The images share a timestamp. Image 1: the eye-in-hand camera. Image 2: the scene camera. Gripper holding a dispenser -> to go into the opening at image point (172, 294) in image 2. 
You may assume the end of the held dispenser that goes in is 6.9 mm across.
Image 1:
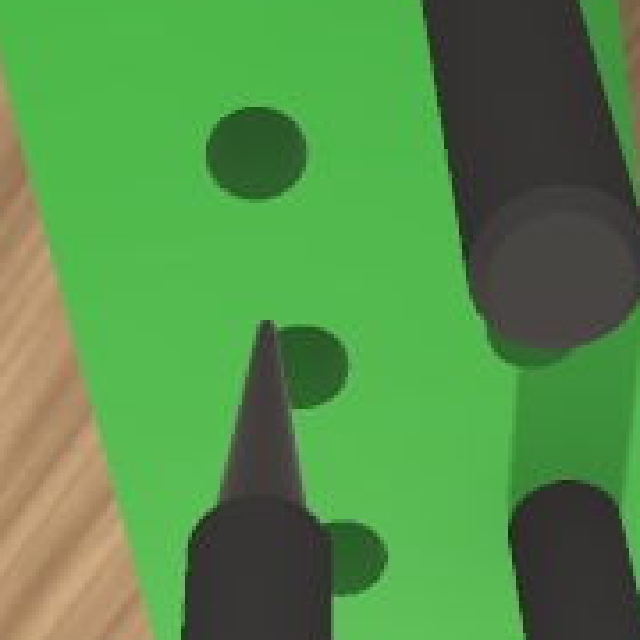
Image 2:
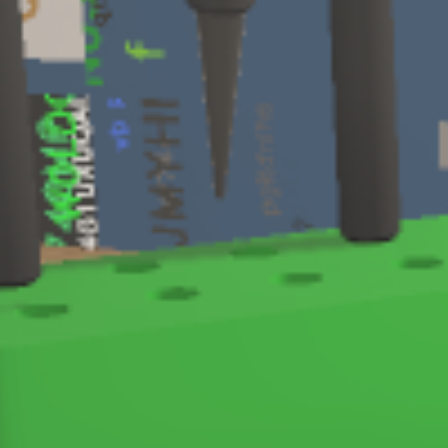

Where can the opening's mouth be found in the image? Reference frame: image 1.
(256, 154)

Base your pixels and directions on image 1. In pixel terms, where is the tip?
(266, 328)

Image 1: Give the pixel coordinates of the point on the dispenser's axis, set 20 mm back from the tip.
(261, 488)

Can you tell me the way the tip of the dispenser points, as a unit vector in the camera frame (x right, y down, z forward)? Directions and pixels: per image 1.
[0.03, -0.64, 0.77]

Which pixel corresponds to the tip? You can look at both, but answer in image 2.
(219, 197)

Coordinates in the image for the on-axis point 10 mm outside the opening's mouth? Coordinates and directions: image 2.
(168, 224)

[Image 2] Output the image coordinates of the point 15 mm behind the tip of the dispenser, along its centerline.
(220, 91)

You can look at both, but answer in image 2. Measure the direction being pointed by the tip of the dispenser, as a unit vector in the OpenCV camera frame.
[-0.04, 0.95, 0.31]

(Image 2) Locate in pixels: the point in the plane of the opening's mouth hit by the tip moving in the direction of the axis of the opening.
(225, 289)

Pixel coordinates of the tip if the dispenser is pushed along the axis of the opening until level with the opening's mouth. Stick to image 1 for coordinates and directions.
(264, 244)

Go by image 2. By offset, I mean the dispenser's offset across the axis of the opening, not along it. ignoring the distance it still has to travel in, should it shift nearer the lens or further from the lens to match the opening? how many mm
nearer the lens, 1 mm

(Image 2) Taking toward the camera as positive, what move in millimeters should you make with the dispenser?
1 mm

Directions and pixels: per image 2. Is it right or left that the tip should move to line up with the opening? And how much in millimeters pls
7 mm left

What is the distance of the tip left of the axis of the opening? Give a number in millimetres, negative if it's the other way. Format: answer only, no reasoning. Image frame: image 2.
-7

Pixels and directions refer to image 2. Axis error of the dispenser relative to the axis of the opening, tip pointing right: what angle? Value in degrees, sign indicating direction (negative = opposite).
-3

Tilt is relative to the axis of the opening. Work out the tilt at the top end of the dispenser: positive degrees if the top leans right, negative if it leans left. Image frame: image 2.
+3°

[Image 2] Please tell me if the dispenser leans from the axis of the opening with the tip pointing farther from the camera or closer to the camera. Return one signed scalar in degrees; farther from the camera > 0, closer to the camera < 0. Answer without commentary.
1

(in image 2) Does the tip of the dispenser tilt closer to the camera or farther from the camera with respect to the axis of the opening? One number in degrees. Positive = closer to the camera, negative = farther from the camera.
-1

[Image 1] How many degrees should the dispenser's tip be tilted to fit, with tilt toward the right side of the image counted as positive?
-2°
